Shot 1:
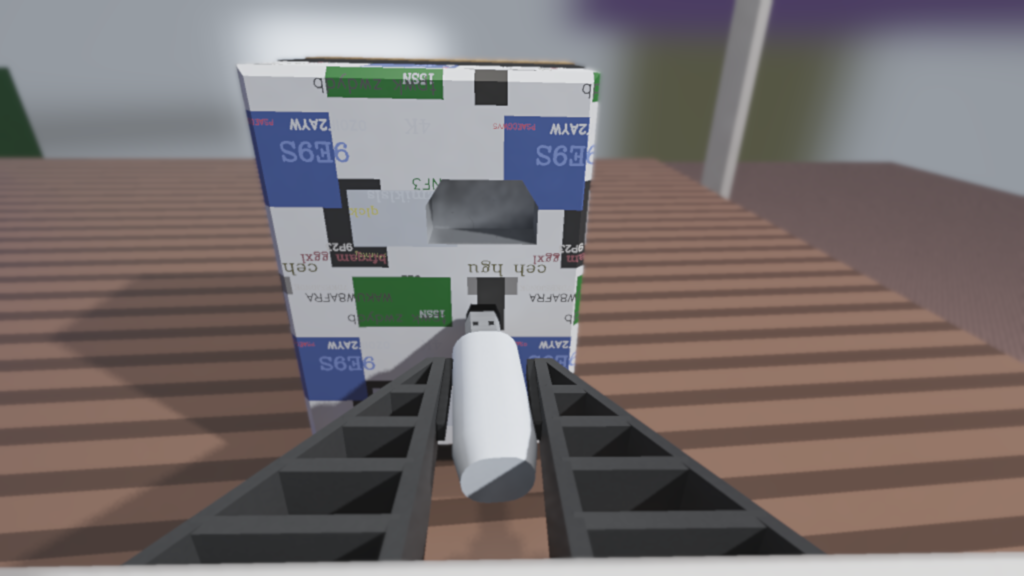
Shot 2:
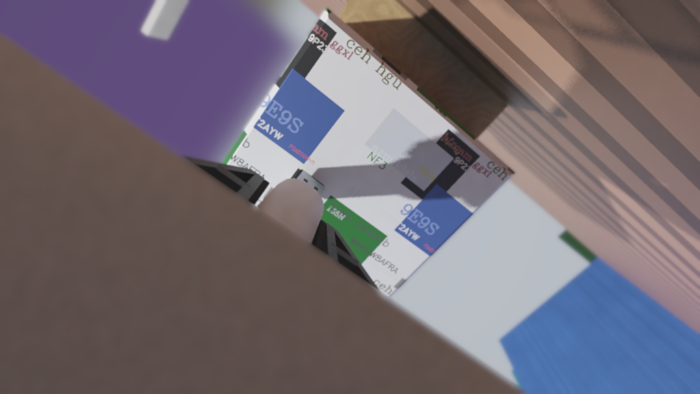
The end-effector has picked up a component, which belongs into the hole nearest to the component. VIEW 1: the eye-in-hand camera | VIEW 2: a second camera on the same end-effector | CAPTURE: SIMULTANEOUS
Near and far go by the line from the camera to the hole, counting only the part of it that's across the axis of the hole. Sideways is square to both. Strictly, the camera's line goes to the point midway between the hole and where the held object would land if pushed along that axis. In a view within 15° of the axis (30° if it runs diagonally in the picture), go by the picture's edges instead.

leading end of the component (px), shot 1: [481, 324]
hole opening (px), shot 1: [483, 317]
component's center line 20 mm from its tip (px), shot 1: [487, 374]
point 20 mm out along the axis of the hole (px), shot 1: [481, 367]
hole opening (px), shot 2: [305, 187]
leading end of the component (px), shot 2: [307, 187]
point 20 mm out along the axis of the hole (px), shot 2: [295, 215]
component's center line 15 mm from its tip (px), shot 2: [295, 206]
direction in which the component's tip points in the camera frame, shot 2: [0.06, -0.31, 0.95]
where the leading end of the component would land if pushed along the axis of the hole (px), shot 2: [307, 185]
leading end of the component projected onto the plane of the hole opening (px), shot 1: [482, 320]

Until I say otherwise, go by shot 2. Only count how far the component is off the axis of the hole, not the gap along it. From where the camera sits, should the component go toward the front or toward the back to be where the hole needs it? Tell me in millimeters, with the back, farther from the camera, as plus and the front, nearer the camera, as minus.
+1 mm

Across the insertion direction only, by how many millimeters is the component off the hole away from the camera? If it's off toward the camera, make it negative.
-1 mm

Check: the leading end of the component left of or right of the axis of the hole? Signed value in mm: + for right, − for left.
0

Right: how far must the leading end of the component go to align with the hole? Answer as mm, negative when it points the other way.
0

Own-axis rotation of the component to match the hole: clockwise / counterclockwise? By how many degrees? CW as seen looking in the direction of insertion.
1° counterclockwise

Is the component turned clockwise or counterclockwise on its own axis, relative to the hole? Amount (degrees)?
1° clockwise

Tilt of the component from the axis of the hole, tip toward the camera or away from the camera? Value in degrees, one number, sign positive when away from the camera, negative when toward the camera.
1

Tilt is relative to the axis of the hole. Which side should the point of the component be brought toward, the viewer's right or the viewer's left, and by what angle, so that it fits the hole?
The viewer's left, 4°

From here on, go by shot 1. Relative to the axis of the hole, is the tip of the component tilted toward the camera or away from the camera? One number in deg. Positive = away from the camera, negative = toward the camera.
1
